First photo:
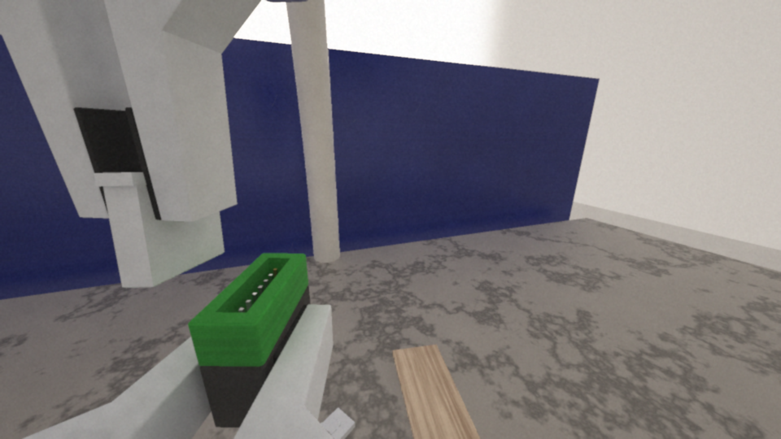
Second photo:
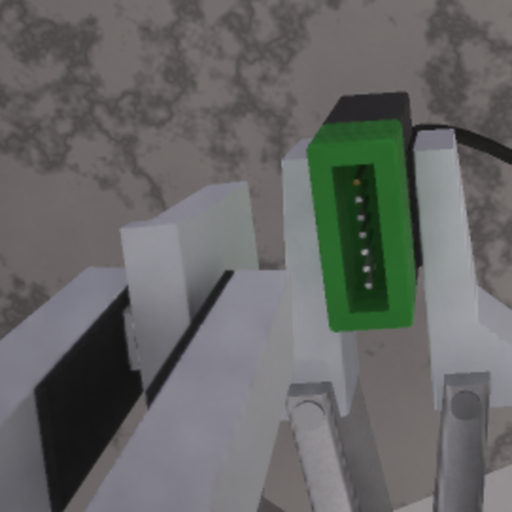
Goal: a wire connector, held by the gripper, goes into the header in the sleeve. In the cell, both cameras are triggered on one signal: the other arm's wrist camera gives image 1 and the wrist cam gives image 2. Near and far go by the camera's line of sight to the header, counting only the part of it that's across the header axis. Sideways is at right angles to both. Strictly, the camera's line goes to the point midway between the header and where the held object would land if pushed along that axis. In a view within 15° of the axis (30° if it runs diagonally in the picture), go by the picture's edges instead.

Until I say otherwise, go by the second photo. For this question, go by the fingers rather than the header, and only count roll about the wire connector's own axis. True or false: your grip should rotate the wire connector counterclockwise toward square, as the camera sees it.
False
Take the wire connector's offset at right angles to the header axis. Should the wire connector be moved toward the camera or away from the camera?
toward the camera
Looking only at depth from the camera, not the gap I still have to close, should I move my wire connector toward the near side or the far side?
Toward the near side.
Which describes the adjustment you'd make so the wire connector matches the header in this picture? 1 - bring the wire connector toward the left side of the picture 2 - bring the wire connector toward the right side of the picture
2
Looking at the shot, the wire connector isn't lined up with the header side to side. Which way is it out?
Left
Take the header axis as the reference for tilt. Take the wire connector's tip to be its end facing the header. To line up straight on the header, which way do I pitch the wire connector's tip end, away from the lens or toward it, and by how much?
Toward the lens, 7°
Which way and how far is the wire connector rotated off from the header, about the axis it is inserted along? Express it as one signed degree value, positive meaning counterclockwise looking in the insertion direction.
+2°
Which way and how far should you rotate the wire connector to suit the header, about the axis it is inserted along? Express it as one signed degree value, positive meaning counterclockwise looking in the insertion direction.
-2°
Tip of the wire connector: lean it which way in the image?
Left
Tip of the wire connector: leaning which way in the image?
Right
